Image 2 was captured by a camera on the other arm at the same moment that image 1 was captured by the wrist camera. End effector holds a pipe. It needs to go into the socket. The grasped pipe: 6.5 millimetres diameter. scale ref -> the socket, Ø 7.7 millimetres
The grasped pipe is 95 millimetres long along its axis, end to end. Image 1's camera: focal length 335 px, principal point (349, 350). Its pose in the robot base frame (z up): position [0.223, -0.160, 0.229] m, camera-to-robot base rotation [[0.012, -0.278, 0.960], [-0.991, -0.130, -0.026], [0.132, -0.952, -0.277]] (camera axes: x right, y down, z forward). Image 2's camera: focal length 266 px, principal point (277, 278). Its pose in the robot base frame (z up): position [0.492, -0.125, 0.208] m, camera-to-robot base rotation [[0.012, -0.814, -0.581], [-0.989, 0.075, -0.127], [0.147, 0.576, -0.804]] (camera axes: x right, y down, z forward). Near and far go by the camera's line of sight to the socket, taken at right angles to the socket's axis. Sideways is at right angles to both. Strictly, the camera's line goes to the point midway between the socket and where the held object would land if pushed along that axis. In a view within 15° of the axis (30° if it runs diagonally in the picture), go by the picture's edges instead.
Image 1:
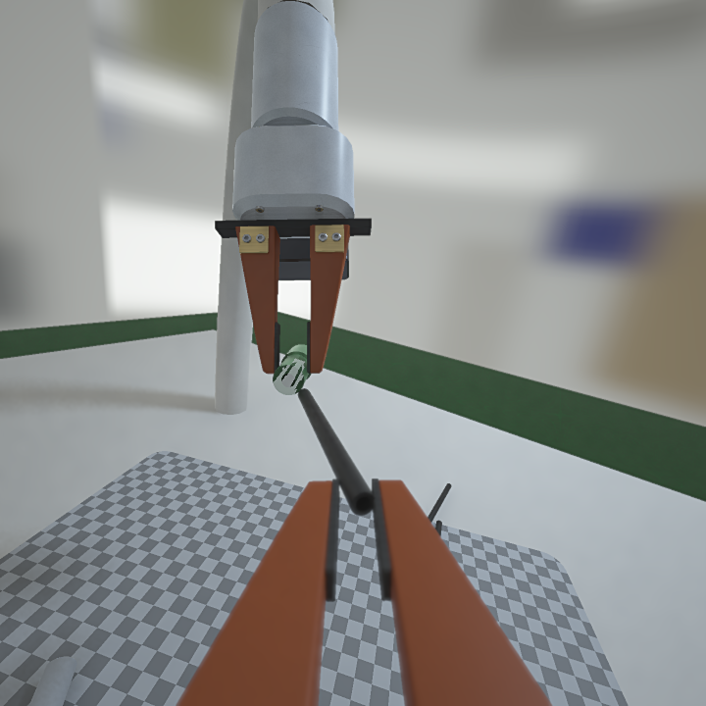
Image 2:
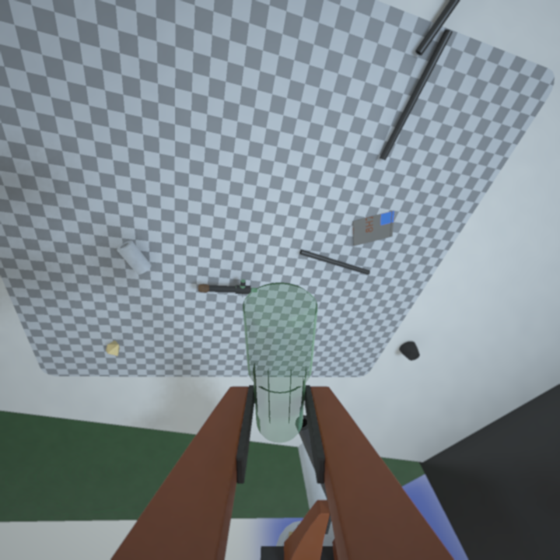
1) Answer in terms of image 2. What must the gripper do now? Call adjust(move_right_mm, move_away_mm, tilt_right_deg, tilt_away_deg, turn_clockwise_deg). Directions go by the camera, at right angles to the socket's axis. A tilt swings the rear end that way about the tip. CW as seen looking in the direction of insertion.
adjust(-9.2, -5.6, -16, 0, 0)
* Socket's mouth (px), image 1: (288, 380)
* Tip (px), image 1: (304, 394)
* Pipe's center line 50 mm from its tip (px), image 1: (324, 432)
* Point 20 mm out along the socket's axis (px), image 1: (280, 392)
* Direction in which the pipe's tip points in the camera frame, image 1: [-0.28, -0.16, 0.95]
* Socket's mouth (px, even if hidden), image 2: (279, 419)
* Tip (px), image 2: (302, 422)
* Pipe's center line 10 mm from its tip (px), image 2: (308, 436)
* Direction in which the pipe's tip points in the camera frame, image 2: [-0.28, -0.84, -0.46]
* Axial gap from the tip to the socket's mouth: 10.0 mm
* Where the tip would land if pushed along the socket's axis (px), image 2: (304, 407)
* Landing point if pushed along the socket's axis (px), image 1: (306, 388)
